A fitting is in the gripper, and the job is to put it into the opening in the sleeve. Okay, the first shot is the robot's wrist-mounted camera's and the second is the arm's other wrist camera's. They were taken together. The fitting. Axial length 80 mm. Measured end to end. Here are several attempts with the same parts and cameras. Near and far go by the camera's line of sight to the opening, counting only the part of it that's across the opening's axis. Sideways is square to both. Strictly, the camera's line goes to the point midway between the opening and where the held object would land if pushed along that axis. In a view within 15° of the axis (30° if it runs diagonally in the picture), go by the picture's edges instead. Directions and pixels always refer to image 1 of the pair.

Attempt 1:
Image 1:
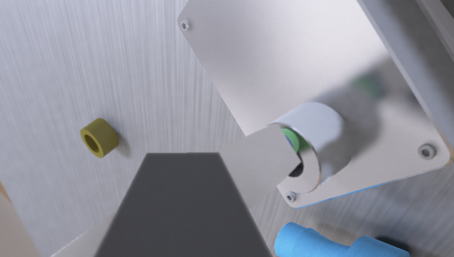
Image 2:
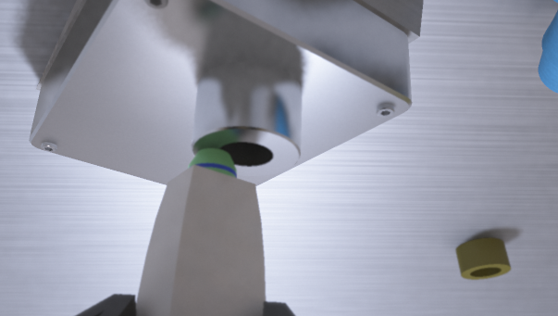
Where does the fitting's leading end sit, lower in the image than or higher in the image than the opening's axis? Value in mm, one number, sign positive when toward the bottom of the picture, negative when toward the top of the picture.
-4

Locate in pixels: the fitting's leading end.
[288, 140]

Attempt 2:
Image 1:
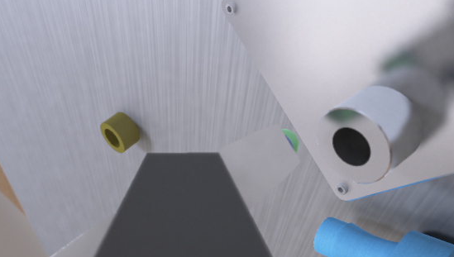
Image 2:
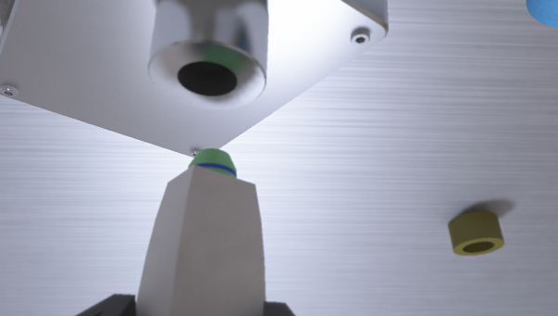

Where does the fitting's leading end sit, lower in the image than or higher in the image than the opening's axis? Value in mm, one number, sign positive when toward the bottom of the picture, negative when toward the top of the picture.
-11

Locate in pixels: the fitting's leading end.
[288, 140]

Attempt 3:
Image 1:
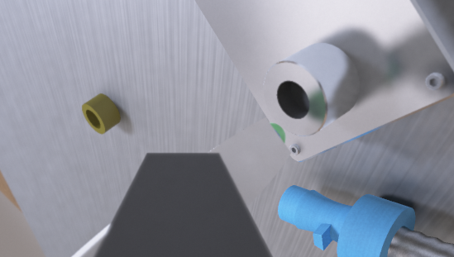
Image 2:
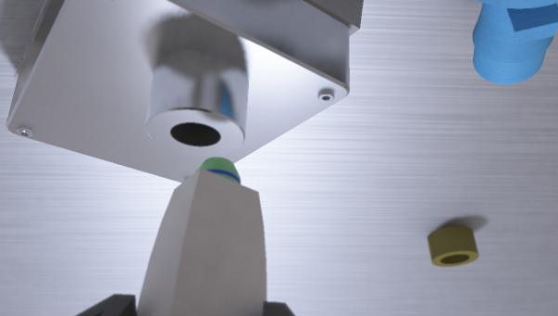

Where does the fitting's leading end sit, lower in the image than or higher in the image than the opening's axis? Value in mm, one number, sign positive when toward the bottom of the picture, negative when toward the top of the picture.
6

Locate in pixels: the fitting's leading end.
[275, 133]
